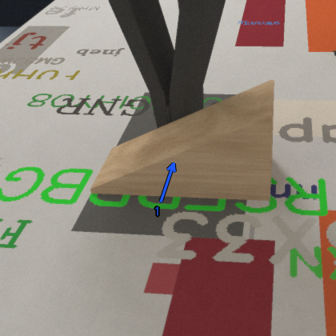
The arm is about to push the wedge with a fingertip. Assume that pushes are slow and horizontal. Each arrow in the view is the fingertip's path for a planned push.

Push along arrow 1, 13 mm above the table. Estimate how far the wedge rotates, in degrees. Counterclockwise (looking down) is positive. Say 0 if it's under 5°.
-25
